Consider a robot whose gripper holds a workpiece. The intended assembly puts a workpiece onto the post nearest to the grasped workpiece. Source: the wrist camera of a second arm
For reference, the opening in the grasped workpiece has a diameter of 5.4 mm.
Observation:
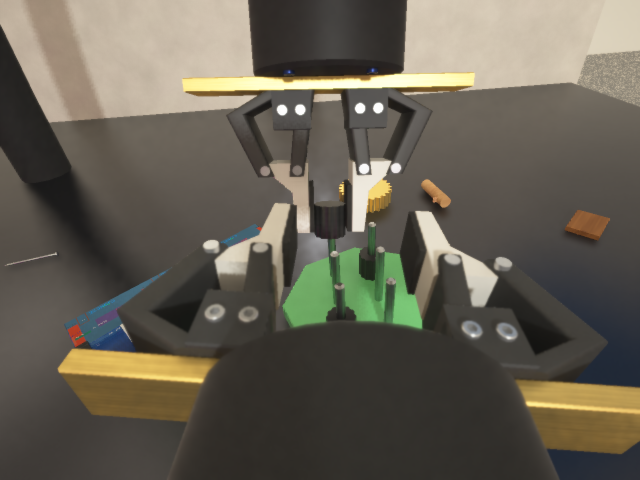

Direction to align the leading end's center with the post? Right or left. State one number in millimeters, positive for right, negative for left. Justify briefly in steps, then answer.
Leading end at [330, 234], post at [334, 252]
Gap along the axis ≈ 12.1 mm
Pushed straight on, it lands at [331, 252]
Its miss has a component of 3.3 px left
Scale that way ≈ 1.79 px/mm
Offset = 3.3 / 1.79 = 1.8 mm
Answer: 1.8
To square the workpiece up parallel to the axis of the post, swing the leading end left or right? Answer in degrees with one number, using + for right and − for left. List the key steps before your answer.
Leading end at [330, 234]
10 mm back along its center line: [329, 216]
If it were straight, that would be at [329, 219]
The difference has a component of 0.9 px right
At about 1.9 px/mm, that's 0.9 / 1.9 = 0.5 mm
Its back end leans asin(0.5 / 10) = 3° that way, so its leading end points left
Answer: 3
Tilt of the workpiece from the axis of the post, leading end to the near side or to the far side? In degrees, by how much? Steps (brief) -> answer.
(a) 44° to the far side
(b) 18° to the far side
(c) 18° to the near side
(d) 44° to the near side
Leading end at [330, 234]
10 mm back along its center line: [329, 216]
If it were straight, that would be at [329, 219]
The difference has a component of 3.2 px to the far side
At about 1.02 px/mm, that's 3.2 / 1.02 = 3.1 mm
Its back end leans asin(3.1 / 10) = 18° that way, so its leading end points to the near side
Answer: c
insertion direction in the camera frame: [0.07, 0.81, 0.59]
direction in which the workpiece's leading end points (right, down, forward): [0.02, 0.95, 0.31]
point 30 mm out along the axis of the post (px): [331, 206]
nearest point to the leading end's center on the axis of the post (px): [333, 234]
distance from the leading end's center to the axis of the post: 1.9 mm
